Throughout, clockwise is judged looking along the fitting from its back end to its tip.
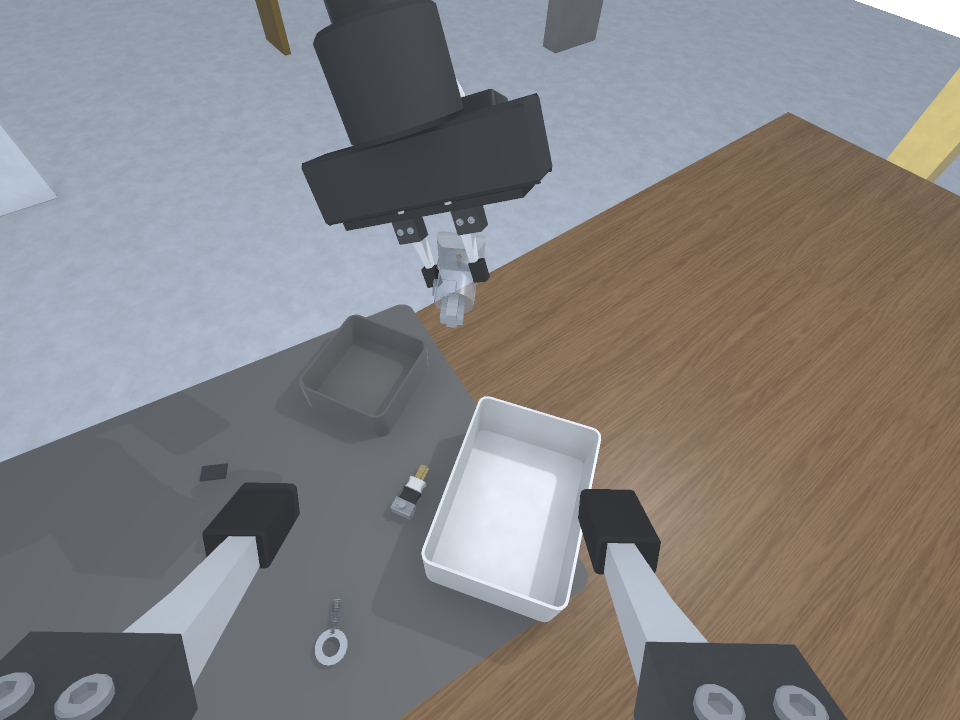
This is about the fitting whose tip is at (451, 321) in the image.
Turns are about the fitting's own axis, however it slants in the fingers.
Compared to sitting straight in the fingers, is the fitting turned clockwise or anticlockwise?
Anticlockwise
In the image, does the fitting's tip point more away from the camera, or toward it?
Toward
